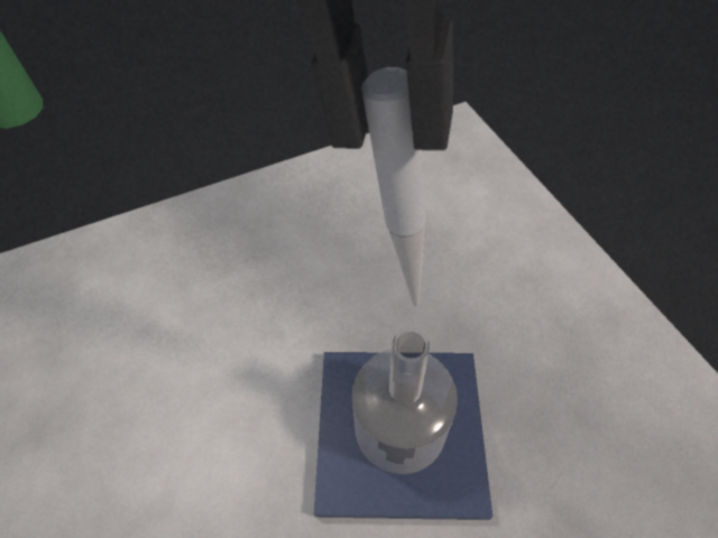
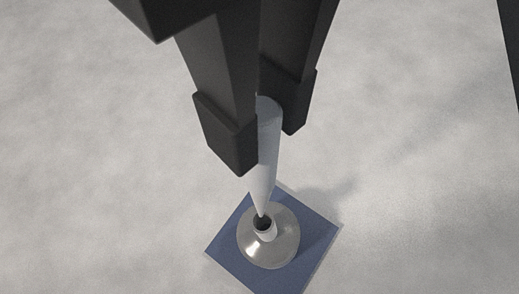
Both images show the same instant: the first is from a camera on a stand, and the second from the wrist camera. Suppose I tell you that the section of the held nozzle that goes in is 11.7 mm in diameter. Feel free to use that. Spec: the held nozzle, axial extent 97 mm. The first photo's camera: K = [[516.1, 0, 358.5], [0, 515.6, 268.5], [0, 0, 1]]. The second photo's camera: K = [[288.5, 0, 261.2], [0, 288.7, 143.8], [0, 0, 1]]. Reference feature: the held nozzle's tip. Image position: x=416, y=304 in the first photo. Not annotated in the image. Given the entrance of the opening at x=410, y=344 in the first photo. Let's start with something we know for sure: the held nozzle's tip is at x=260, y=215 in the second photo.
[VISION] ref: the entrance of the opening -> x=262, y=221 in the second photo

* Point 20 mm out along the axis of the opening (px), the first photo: x=413, y=321
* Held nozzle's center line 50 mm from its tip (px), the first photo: x=405, y=217
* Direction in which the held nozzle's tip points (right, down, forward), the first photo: [0.16, 0.58, 0.80]
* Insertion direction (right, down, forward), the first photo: [0.02, 0.57, 0.82]
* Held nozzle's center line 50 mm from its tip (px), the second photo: x=260, y=180
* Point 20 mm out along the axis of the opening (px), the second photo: x=259, y=215
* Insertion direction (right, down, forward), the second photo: [0.09, 0.41, 0.91]
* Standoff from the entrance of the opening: 29.2 mm
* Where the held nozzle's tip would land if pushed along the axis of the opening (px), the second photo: x=264, y=223
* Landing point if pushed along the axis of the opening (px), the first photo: x=411, y=339

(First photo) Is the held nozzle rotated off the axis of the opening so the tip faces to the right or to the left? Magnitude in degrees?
Right, 8°

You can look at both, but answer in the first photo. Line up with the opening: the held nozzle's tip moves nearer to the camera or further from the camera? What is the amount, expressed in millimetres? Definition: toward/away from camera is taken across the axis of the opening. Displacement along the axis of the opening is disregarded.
Nearer, 2.5 mm

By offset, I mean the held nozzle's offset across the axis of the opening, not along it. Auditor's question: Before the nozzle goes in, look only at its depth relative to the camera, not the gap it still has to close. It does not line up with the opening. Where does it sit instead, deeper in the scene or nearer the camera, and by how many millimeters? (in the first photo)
Deeper in the scene, 2.5 mm

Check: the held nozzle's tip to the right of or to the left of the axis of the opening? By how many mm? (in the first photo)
0.0 mm

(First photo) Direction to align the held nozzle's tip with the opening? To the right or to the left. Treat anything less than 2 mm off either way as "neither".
neither

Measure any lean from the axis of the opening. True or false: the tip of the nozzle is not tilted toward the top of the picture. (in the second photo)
True

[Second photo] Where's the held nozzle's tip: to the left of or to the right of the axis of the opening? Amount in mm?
Right, 1.7 mm

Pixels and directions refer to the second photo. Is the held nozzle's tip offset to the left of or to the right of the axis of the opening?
Right
